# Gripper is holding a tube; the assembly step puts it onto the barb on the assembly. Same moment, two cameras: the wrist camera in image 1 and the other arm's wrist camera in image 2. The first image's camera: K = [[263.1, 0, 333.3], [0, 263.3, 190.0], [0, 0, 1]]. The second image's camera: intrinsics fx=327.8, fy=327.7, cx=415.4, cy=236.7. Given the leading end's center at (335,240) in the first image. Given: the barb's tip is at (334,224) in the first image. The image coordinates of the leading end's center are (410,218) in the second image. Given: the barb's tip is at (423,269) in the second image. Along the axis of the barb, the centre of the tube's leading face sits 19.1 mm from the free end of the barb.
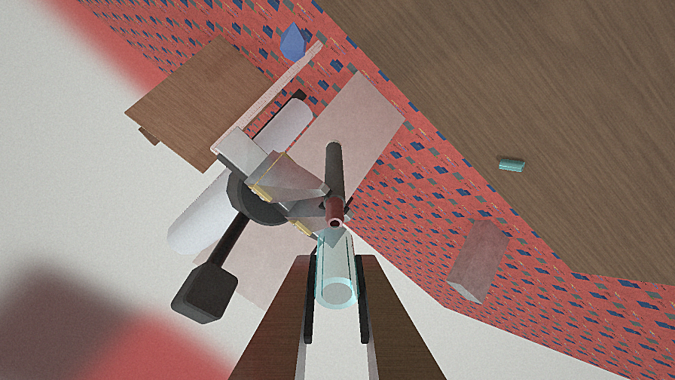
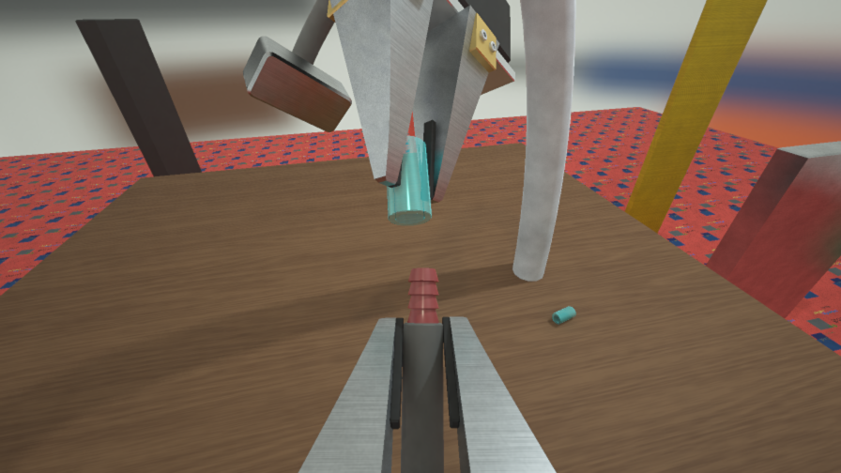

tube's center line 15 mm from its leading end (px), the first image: (335,264)
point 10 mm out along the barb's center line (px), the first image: (335,237)
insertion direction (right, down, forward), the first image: [0.00, -0.55, 0.84]
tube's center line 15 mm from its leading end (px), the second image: (407,181)
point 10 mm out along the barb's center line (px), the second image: (423,240)
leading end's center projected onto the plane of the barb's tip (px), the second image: (409,270)
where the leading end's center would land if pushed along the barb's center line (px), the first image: (334,214)
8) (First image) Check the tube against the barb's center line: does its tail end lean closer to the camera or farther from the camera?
closer
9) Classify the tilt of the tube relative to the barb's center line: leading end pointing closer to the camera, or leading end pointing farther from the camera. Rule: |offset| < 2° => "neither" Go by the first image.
farther
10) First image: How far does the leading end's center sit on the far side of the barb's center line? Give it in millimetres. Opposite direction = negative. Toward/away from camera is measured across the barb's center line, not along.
-6.6
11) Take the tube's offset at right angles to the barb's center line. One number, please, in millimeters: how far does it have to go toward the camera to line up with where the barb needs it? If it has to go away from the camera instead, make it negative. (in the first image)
-6.6 mm
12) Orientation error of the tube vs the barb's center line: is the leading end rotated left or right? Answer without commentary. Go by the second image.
right
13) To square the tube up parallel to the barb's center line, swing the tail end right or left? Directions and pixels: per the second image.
right
